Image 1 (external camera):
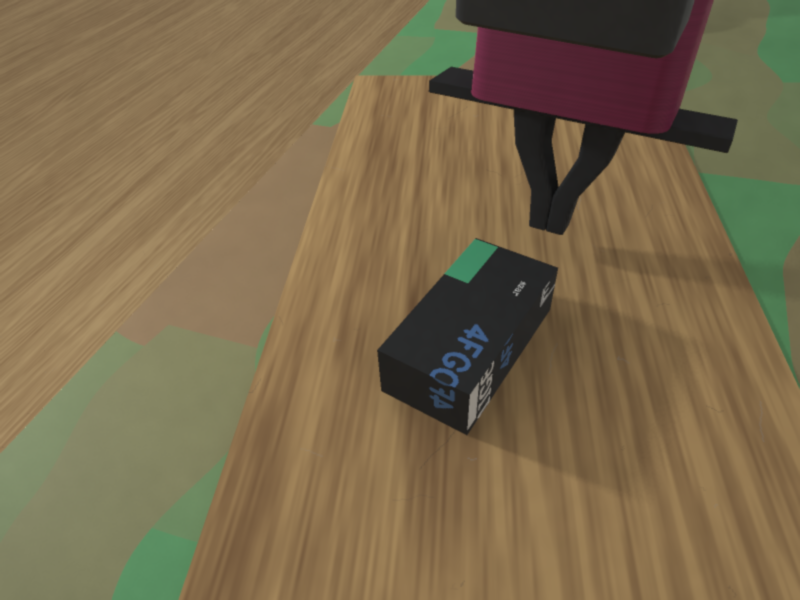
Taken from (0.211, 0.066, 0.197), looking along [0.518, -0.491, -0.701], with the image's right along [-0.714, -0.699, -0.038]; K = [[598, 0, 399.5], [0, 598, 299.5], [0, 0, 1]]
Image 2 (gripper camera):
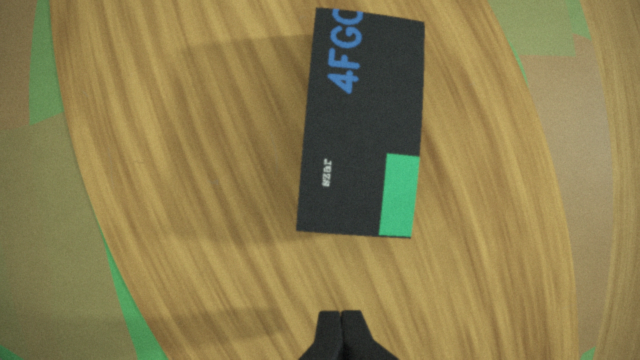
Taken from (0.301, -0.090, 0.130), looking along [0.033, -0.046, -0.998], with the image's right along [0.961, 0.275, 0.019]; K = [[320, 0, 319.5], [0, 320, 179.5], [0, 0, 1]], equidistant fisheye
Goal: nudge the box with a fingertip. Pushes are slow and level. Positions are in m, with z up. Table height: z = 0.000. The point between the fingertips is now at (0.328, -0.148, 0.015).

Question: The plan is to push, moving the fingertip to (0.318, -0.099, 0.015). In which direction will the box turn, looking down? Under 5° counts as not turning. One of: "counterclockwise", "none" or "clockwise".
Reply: none

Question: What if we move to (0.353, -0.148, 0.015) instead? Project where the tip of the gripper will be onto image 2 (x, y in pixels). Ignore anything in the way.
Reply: (397, 334)
